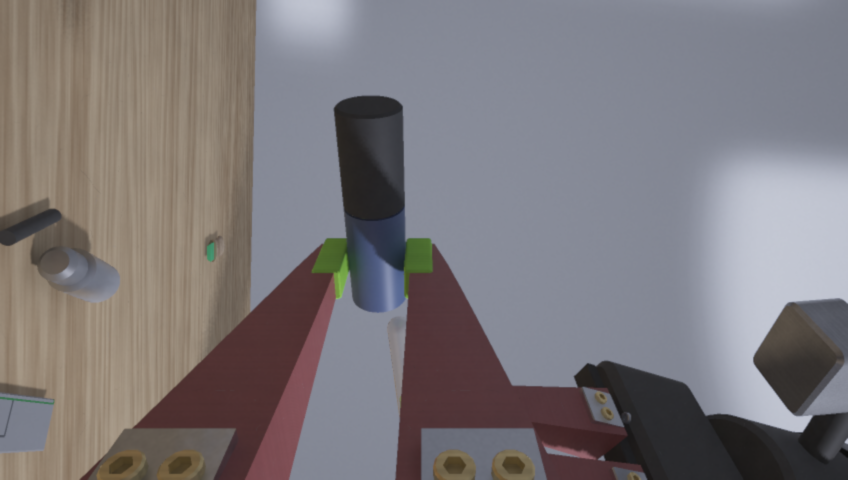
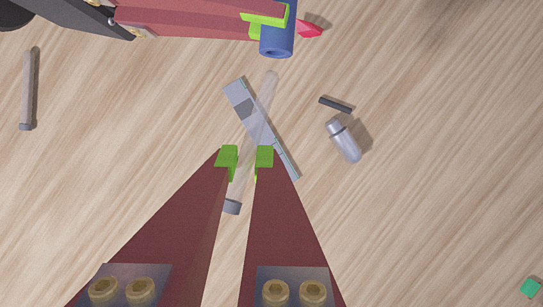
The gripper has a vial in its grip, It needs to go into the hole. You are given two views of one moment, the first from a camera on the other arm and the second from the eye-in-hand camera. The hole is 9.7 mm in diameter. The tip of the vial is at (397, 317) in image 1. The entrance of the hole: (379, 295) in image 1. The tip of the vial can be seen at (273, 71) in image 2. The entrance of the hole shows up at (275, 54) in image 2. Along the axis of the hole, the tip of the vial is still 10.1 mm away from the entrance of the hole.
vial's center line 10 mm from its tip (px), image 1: (401, 342)
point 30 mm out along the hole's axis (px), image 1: (383, 359)
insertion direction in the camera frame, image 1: [0.00, -0.84, -0.55]
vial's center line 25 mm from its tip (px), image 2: (258, 118)
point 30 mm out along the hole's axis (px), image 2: (270, 111)
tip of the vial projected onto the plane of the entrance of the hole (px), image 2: (275, 50)
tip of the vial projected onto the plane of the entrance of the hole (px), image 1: (397, 294)

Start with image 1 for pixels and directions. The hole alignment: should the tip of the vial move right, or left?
left

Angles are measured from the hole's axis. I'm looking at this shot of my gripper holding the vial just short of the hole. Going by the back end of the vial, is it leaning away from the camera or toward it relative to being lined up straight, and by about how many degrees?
Toward the camera, 12.1°

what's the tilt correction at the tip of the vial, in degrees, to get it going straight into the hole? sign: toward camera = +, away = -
+12.1°
